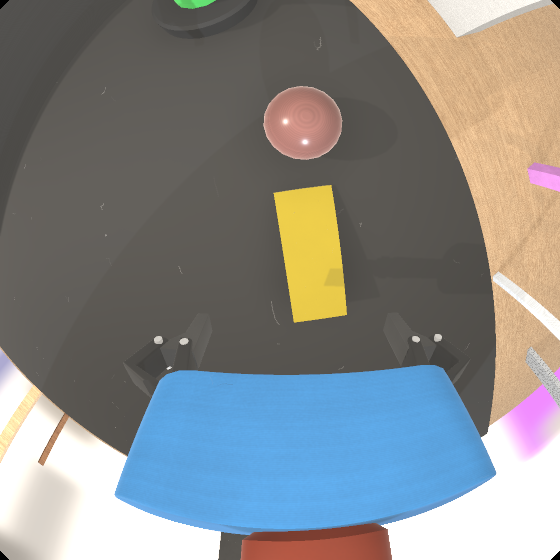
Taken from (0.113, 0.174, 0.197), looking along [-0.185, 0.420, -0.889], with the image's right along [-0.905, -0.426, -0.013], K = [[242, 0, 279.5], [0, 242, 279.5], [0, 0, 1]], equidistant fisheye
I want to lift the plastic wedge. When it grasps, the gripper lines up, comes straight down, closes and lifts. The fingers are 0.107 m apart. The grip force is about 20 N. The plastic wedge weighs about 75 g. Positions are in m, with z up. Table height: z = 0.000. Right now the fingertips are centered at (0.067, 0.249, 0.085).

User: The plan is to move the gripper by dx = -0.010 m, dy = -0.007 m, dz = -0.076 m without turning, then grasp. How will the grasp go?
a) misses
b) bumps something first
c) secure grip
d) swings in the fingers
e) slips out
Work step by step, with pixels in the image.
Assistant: Open fingertips: (247, 267) and (368, 268)
Their height above the table: 0.009 m
Way in: clear.
The fingers overlap it by 0.015 m from their tips.
Width at the pads: 0.048 m
Once gripped, the pads press on it about 10° from head-on.
Weight: about 75 g
Center of mass: (313, 268), 0.001 m horizontally from the middle of where it's gripped
The pads can hold that.
Answer: c

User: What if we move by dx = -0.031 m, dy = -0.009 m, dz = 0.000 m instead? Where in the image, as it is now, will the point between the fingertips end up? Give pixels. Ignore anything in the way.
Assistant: (350, 330)

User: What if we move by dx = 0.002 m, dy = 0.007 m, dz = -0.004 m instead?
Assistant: (291, 327)
